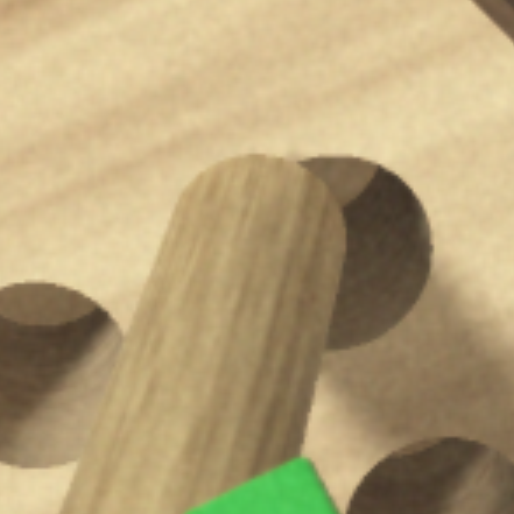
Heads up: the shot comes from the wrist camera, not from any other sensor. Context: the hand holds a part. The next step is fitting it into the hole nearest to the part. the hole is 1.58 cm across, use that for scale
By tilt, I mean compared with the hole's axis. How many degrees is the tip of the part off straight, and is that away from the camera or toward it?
2°, toward the camera

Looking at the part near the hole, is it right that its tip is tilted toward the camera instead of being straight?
Yes

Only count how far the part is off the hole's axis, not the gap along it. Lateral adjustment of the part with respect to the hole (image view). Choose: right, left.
Right

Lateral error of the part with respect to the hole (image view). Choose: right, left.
Left

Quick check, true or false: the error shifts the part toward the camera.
True

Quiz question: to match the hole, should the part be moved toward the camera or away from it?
Away from it

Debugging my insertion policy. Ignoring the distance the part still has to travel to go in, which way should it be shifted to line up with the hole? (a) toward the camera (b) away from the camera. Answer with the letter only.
b

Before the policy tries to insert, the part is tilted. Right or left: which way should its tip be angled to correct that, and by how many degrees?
Left, 10 degrees

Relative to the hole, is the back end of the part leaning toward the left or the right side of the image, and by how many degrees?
Toward the left side, 10 degrees
